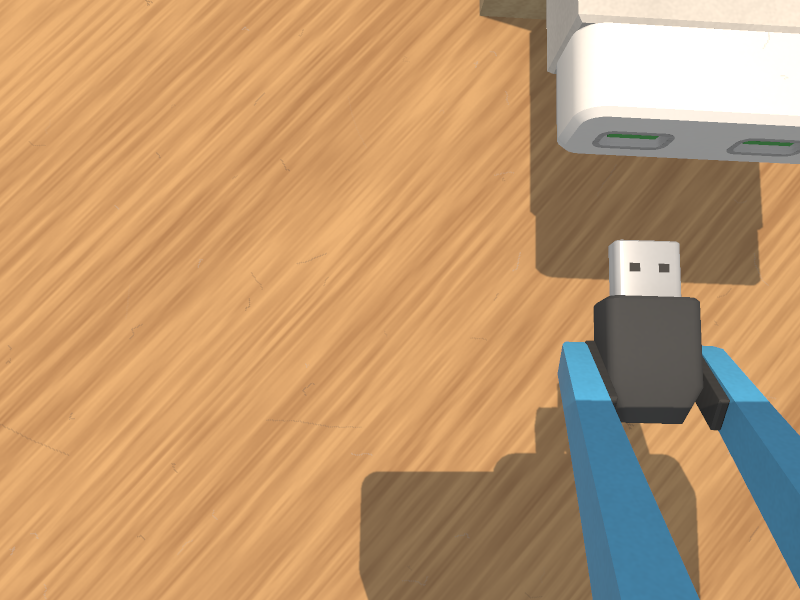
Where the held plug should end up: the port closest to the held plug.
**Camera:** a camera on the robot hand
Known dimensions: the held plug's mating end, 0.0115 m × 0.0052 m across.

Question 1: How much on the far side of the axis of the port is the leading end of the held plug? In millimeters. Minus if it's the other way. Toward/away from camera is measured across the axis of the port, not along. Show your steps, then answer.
Leading end at (643, 243), port at (632, 140)
Gap along the axis ≈ 20.3 mm
Pushed straight in, it lands at (640, 134)
Its miss has a component of 5.8 px towards the camera
Scale that way ≈ 2.04 px/mm
Offset = 5.8 / 2.04 = 2.8 mm
Answer: -2.8
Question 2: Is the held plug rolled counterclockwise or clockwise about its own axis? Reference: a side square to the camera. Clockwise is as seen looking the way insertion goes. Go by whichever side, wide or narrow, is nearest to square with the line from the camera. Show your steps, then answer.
Across its leading end, its midline runs from (611, 242) to (675, 244)
Square to the camera, that would run from (609, 245) to (678, 242)
So it's rolled about 19° clockwise
Answer: clockwise
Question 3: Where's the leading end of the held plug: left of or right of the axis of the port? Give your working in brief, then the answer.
Leading end at (643, 243), port at (632, 140)
Gap along the axis ≈ 20.3 mm
Pushed straight in, it lands at (640, 134)
Its miss has a component of 7.6 px right
Scale that way ≈ 5.77 px/mm
Offset = 7.6 / 5.77 = 1.3 mm
Answer: right
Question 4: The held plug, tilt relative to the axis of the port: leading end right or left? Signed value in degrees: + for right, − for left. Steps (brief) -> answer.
Leading end at (643, 243)
30 mm back along its center line: (648, 416)
If it were straight, that would be at (648, 416)
The difference has a component of 0.0 px right
At about 6.23 px/mm, that's 0.0 / 6.23 = 0.0 mm
Its rear end leans asin(0.0 / 30) = 0° that way
Answer: 0
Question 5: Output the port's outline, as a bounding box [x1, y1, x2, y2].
[595, 133, 671, 148]
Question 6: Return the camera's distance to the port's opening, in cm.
14.8 cm
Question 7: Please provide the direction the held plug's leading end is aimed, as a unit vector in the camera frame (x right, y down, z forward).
[0.03, -0.99, 0.17]
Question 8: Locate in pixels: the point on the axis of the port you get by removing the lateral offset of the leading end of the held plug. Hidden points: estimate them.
(635, 248)
